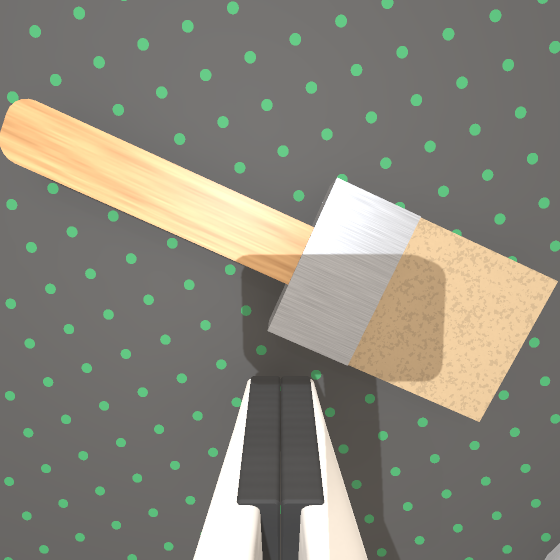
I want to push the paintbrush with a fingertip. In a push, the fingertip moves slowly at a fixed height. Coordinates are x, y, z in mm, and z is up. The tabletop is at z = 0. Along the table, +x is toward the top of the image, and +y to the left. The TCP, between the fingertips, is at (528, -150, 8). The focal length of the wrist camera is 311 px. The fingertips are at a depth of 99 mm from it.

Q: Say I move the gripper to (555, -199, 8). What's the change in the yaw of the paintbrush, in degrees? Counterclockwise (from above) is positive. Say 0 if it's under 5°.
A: 20

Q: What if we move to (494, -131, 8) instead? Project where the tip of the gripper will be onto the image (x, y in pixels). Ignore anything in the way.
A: (224, 503)

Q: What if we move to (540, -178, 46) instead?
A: (424, 447)

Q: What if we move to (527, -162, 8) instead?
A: (318, 410)

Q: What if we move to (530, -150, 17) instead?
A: (280, 417)
